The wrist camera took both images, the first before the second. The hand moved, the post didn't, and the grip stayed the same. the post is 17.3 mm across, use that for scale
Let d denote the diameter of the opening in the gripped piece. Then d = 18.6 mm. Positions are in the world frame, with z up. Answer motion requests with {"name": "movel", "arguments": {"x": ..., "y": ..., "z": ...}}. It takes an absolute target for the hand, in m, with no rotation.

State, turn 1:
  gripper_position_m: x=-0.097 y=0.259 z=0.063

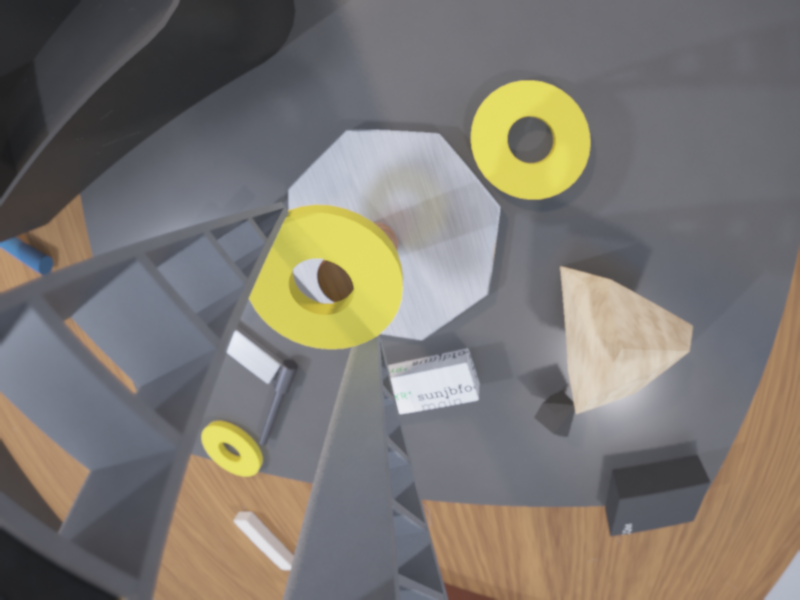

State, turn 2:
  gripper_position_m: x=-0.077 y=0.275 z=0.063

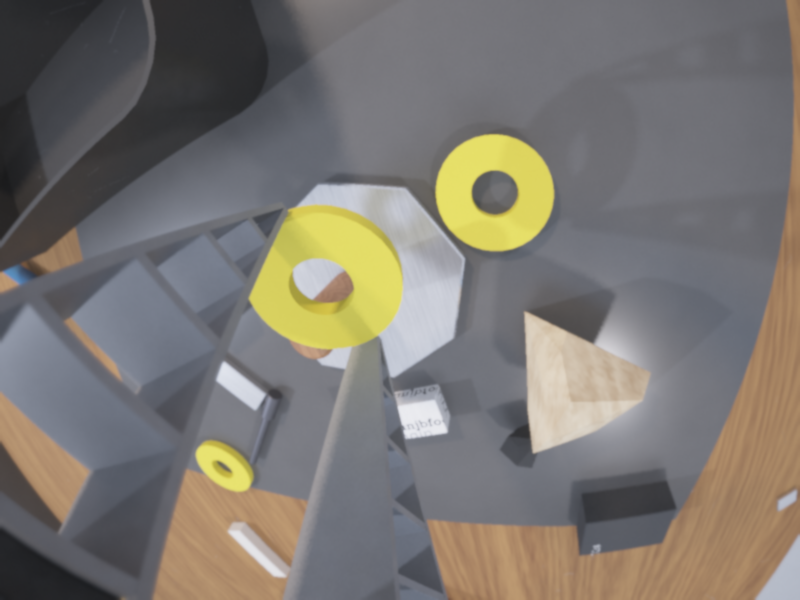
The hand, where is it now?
x=-0.077 y=0.275 z=0.063

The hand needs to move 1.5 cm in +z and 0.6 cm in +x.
{"name": "movel", "arguments": {"x": -0.071, "y": 0.275, "z": 0.078}}
